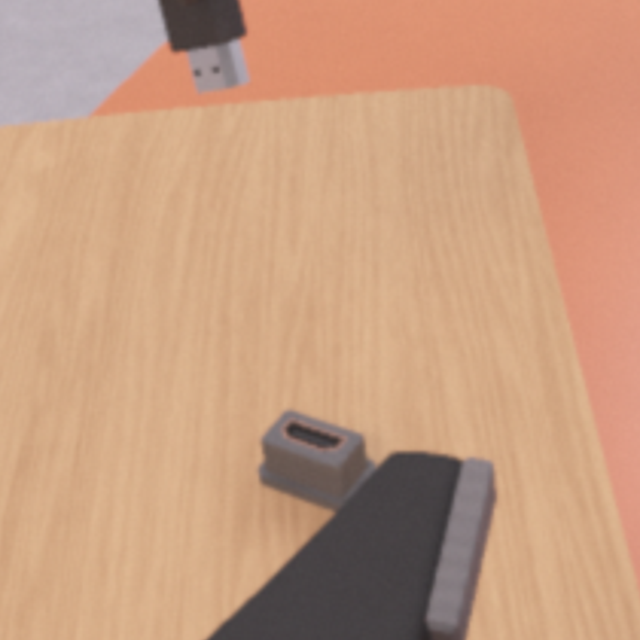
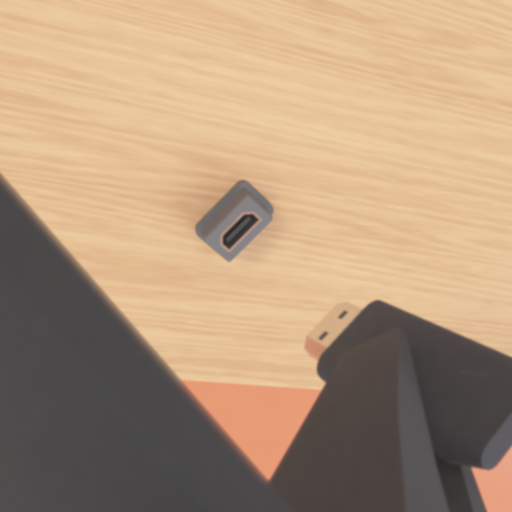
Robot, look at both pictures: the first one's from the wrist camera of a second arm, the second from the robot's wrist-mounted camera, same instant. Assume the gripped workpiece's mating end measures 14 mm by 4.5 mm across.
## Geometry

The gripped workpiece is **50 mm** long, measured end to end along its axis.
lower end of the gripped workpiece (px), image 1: (220, 89)
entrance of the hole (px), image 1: (311, 436)
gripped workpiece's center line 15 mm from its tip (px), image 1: (201, 15)
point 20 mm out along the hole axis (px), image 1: (301, 369)
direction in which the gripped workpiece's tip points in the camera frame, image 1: [0.19, 0.93, 0.32]
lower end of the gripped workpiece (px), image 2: (326, 325)
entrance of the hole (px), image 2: (238, 229)
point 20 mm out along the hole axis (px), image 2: (247, 251)
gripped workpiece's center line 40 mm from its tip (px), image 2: (465, 399)
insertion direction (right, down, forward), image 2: [-0.28, -0.41, 0.87]
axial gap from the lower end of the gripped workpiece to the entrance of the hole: 86.9 mm
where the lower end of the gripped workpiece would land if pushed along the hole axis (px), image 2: (261, 206)
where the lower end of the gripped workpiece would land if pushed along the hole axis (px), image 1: (271, 423)
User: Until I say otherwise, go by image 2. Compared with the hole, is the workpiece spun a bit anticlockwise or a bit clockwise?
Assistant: clockwise
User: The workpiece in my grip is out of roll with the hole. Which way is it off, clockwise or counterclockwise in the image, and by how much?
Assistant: Clockwise, by 11°.
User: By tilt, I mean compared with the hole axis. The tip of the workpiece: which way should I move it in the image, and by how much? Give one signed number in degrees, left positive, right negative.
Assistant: -22°
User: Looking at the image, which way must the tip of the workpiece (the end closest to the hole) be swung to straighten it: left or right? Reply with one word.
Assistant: right
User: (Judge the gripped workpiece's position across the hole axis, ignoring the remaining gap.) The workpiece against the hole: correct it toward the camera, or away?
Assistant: away
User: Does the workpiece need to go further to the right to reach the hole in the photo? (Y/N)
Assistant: N
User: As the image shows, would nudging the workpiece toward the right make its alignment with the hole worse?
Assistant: Yes
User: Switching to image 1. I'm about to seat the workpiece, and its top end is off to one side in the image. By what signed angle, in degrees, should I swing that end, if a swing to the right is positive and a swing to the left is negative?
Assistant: 7°
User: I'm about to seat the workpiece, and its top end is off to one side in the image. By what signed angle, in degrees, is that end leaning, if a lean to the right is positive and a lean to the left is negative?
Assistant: -7°
